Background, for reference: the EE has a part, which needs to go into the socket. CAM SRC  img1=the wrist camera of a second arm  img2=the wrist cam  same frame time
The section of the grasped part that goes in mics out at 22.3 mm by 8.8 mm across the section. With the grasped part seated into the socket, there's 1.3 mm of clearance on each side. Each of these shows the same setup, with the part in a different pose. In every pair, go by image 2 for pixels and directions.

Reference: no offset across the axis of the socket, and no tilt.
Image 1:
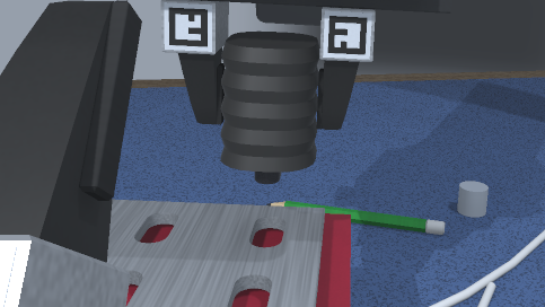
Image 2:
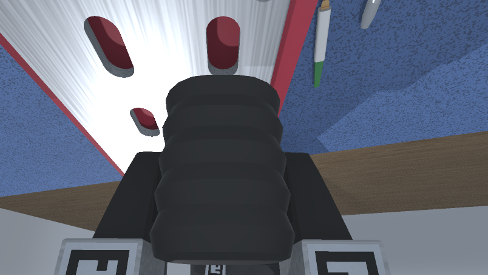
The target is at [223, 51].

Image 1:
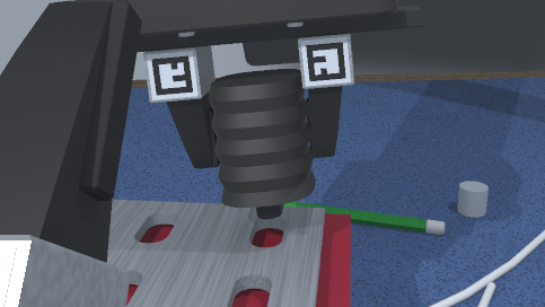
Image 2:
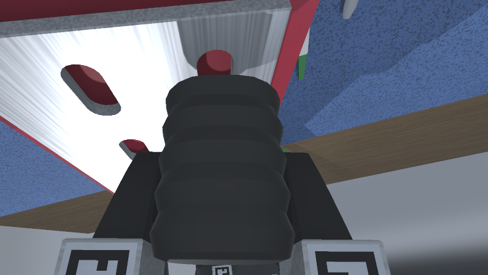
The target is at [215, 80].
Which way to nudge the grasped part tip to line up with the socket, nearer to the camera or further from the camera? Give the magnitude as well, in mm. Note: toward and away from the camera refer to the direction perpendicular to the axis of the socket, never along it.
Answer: 0 mm
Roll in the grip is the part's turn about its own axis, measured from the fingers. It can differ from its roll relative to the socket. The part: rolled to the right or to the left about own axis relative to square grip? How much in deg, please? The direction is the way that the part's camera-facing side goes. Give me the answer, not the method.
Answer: 0 degrees
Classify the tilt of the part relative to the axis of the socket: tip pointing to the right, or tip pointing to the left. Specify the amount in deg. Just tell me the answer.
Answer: right, 8 degrees
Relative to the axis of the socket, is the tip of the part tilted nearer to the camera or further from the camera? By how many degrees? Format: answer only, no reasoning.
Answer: further, 5 degrees
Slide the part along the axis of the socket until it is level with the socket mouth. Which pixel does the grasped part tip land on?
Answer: [219, 79]

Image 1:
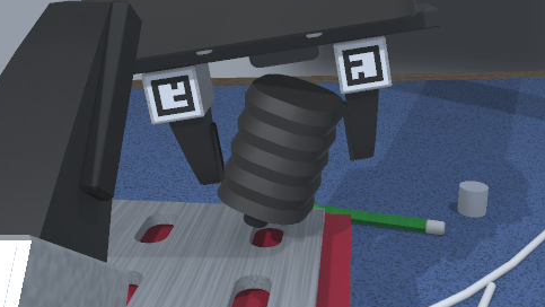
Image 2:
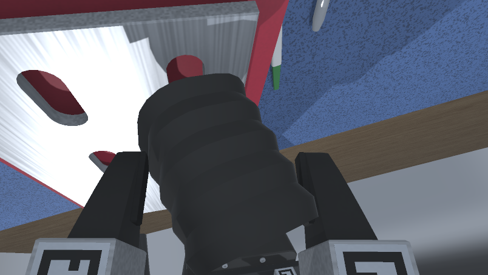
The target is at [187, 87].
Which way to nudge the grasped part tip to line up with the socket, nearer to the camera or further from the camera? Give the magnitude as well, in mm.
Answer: 0 mm
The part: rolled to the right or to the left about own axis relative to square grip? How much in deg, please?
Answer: right, 17 degrees
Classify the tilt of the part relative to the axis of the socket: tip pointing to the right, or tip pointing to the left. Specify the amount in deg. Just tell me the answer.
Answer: left, 15 degrees
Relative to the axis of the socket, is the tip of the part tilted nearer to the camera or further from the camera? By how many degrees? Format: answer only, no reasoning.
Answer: nearer, 2 degrees
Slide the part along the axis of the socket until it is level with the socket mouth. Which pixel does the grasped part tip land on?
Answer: [179, 88]

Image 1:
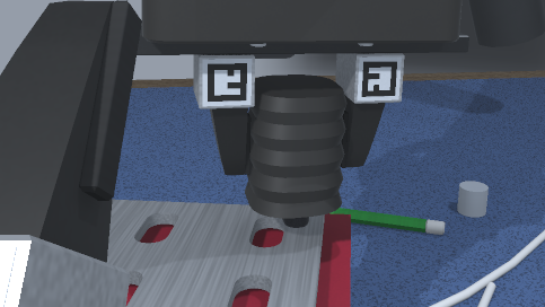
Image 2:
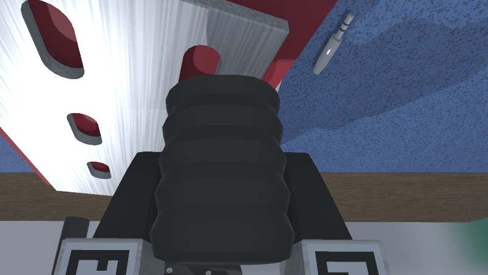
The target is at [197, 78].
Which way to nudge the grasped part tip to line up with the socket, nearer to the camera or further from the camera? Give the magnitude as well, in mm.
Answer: nearer, 2 mm
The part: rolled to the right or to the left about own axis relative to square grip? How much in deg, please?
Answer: 0 degrees
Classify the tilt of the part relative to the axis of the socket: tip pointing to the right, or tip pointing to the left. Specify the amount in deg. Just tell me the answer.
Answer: 0 degrees
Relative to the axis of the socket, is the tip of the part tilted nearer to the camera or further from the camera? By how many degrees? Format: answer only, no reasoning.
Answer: 0 degrees
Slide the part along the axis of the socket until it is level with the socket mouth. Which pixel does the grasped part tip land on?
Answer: [222, 85]

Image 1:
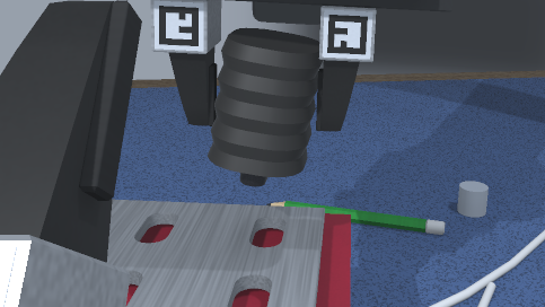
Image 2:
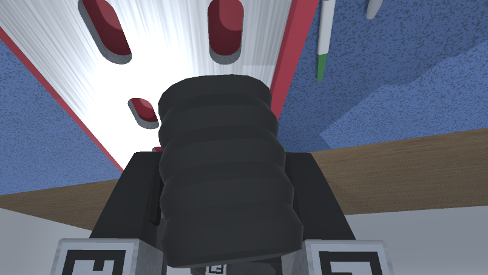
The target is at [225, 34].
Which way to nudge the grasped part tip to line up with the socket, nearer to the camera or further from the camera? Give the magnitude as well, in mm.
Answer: nearer, 5 mm
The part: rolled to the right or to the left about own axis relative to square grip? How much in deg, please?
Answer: right, 3 degrees
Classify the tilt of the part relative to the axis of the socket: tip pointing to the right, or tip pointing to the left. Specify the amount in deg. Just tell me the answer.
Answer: left, 7 degrees
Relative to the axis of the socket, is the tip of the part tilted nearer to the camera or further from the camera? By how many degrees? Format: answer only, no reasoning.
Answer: 0 degrees
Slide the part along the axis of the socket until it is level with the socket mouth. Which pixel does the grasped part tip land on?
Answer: [214, 48]

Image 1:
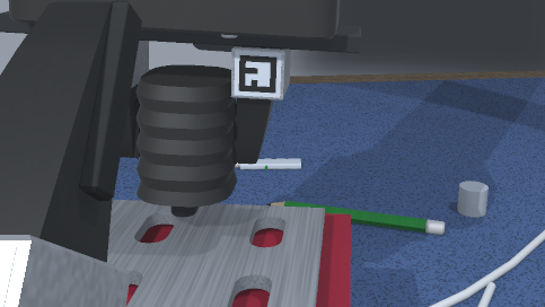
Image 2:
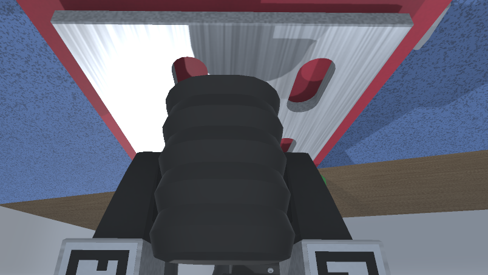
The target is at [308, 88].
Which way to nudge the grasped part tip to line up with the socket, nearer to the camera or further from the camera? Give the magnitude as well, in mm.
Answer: further, 9 mm
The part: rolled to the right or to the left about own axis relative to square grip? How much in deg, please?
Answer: 0 degrees
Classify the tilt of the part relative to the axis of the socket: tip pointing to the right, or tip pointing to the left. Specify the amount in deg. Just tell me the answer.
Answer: left, 1 degree
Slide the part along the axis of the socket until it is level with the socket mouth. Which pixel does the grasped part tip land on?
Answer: [223, 82]
